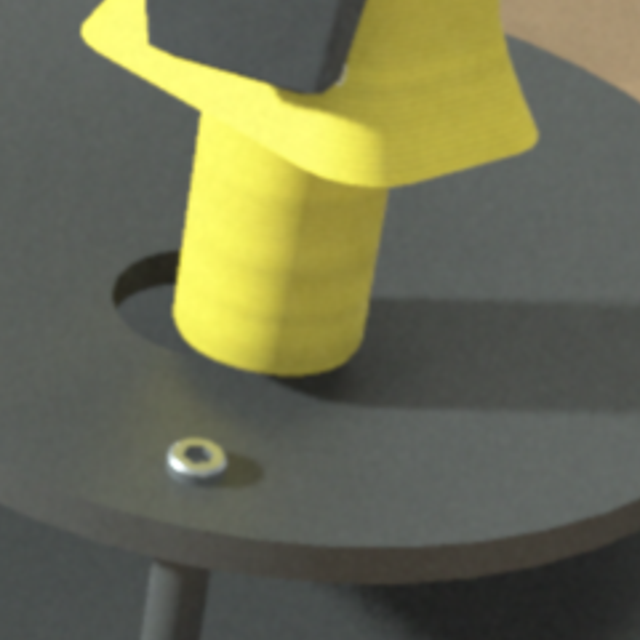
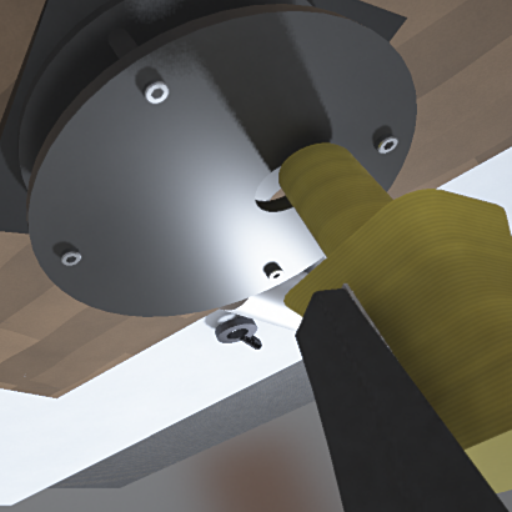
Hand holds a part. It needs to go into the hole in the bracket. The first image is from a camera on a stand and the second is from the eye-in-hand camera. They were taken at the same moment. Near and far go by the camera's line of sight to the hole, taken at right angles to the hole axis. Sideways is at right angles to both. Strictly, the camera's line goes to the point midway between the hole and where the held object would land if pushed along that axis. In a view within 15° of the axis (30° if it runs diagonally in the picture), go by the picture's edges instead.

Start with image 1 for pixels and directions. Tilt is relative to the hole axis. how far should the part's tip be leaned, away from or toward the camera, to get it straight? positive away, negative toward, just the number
+7°
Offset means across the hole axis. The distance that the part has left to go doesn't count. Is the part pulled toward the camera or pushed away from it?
pulled
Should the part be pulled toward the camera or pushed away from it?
pushed
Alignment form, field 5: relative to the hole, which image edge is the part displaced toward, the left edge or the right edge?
Right edge
